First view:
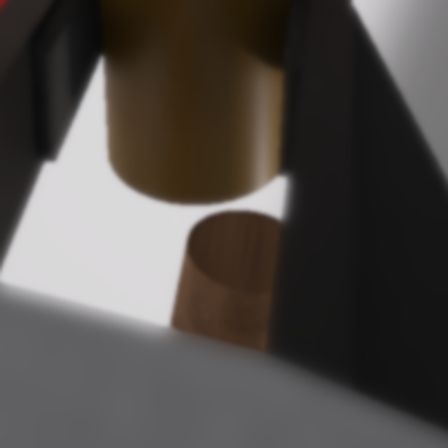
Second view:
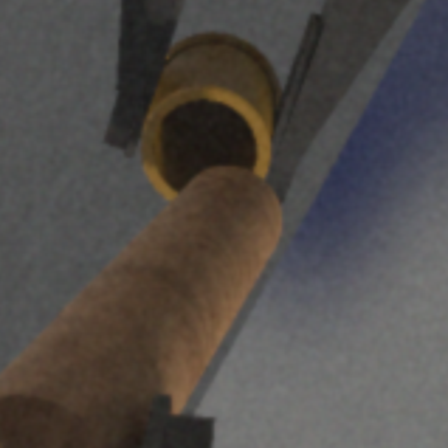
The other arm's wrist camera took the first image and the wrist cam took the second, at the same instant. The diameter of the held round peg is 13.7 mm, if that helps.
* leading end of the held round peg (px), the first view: (249, 249)
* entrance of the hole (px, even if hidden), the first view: (199, 149)
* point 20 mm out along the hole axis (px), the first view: (198, 299)
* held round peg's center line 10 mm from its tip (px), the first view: (233, 320)
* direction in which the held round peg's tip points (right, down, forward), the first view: [0.22, -0.88, -0.42]
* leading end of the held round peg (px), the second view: (229, 219)
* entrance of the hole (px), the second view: (205, 151)
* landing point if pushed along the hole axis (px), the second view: (233, 183)
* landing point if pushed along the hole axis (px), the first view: (253, 135)
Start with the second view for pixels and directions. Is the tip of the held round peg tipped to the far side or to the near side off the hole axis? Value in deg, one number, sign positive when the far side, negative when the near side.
6
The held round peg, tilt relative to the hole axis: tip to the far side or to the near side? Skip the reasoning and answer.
far side
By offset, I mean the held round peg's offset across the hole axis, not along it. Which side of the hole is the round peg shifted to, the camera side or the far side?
The far side, 3.8 mm.
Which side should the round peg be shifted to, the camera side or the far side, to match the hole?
The camera side, 3.8 mm.
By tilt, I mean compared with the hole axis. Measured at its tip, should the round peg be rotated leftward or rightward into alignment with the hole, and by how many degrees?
Leftward, 8°
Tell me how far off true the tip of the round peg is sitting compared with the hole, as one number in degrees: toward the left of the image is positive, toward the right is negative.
-8°
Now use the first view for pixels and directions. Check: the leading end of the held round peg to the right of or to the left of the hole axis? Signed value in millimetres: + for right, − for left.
5.4
